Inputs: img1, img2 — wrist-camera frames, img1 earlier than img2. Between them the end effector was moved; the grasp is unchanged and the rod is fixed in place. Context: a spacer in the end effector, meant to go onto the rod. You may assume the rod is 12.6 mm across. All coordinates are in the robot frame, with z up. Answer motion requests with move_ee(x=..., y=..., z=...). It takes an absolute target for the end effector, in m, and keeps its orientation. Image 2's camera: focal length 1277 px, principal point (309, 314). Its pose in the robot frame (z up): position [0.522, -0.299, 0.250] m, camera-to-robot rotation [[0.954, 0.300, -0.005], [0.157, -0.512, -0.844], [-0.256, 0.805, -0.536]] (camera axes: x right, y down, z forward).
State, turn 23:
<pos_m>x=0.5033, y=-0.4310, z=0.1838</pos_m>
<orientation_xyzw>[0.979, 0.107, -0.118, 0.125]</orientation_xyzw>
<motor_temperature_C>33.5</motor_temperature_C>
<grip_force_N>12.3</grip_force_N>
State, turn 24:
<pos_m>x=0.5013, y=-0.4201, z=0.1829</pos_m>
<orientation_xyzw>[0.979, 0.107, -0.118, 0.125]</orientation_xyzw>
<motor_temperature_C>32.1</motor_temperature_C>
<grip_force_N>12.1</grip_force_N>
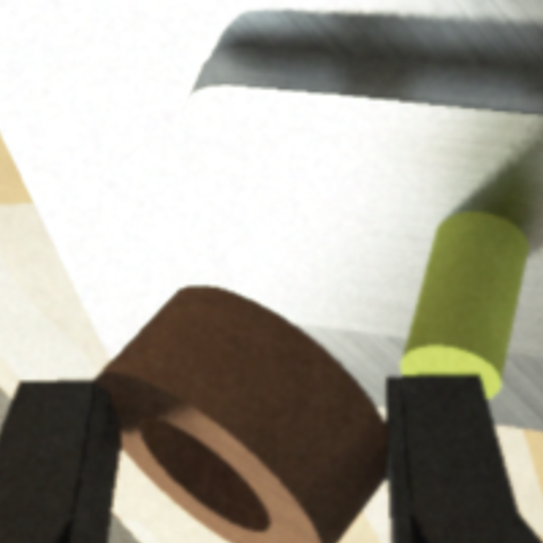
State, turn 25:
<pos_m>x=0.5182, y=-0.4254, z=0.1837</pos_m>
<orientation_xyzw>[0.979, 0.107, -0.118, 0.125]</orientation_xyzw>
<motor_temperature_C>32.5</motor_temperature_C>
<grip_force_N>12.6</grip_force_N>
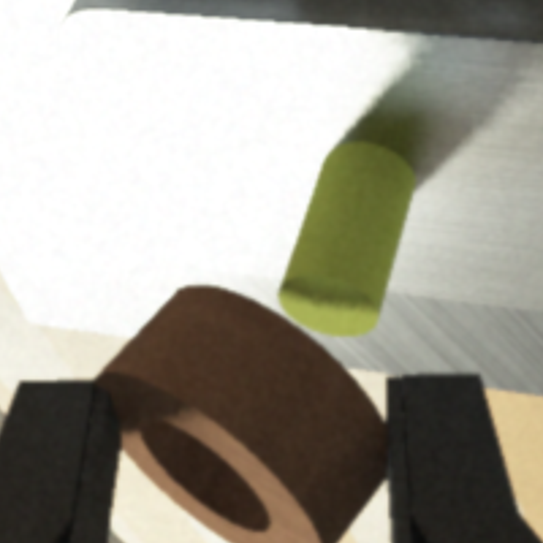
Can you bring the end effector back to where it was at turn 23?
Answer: move_ee(x=0.5033, y=-0.4310, z=0.1838)

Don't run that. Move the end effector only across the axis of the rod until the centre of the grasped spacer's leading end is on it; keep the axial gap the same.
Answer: move_ee(x=0.5208, y=-0.4277, z=0.1837)

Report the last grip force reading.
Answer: 12.6 N
